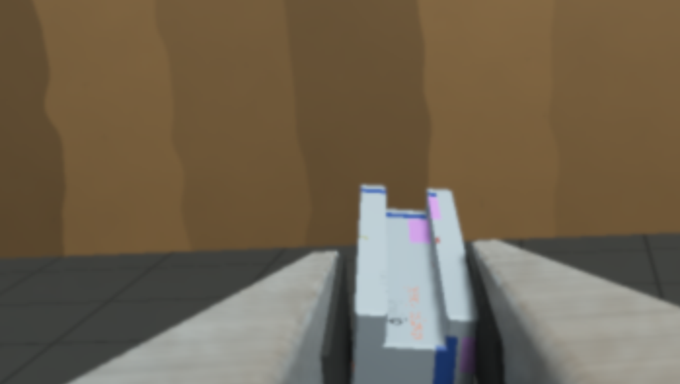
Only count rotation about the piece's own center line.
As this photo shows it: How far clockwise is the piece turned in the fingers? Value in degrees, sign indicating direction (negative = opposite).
8

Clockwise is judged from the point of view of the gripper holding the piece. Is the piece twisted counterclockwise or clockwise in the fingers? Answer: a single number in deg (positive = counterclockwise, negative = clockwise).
-8

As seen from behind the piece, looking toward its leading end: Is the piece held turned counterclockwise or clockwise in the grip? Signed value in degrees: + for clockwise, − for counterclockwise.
8

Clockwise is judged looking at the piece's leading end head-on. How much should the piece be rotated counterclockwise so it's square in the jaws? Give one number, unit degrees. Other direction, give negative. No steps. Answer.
-8
